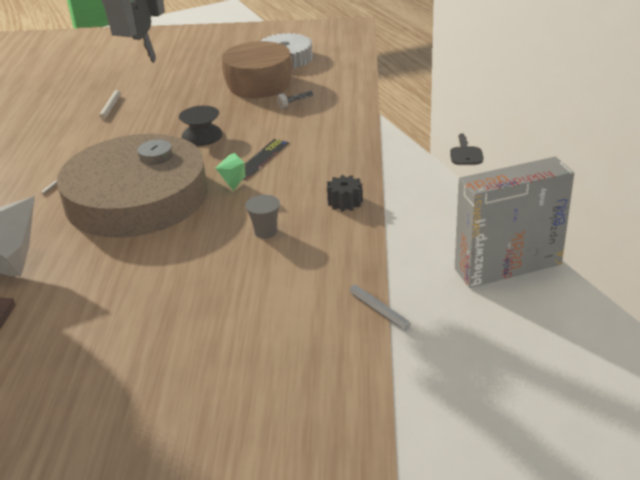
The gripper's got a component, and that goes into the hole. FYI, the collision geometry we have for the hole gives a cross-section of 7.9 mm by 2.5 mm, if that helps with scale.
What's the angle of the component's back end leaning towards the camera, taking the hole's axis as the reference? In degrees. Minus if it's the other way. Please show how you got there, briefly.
If it were straight, the component would be seen about 68° from end-on
It's seen about 60° from end-on
Its back end leans 68 - 60 = 8° closer to the camera, so its bottom points farther from the camera
Answer: +8

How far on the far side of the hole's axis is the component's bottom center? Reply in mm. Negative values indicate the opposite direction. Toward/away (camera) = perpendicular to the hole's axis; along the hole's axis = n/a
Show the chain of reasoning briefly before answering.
Bottom at x=153, y=61, hole at x=154, y=147
Gap along the axis ≈ 70.1 mm
Pushed straight in, it lands at x=168, y=143
Its miss has a component of 1.7 px farther from the camera
Scale that way ≈ 0.59 px/mm
Offset = 1.7 / 0.59 = 2.9 mm
Answer: +2.9

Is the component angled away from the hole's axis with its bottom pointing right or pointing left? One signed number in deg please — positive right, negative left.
+8
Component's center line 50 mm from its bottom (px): x=132, y=2
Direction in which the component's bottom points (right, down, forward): [0.16, 0.70, 0.69]
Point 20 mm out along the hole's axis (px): x=150, y=125
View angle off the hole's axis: 62°
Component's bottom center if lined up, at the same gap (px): x=138, y=65
